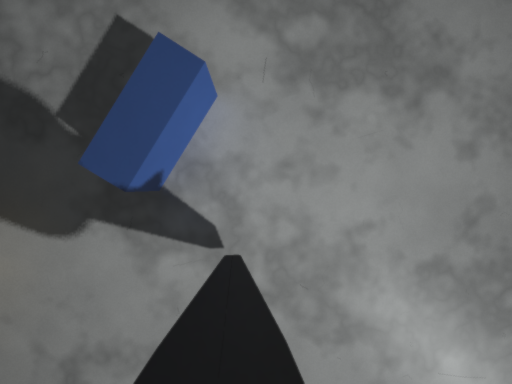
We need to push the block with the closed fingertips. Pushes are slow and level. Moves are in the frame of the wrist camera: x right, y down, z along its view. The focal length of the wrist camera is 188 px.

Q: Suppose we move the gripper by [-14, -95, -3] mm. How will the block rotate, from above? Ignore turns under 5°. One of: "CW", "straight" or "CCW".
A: CCW

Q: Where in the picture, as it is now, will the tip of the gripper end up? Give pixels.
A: [205, 75]
